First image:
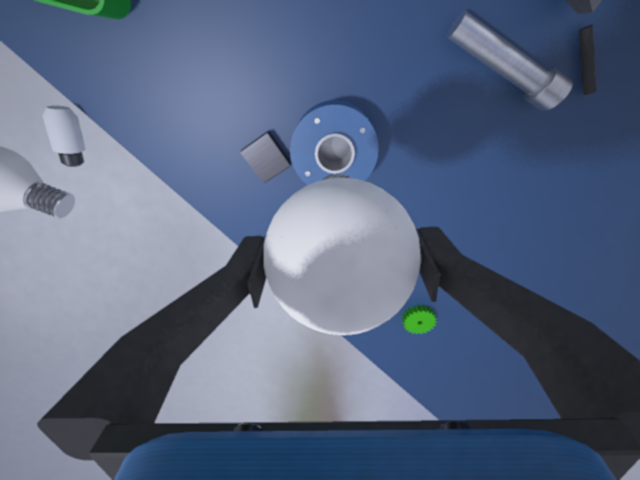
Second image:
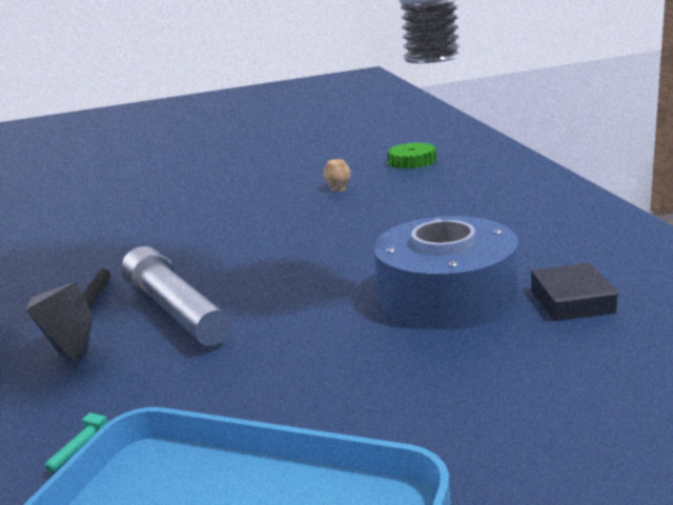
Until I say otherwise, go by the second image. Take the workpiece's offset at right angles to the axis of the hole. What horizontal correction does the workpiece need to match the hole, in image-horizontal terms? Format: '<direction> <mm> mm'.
right 1 mm
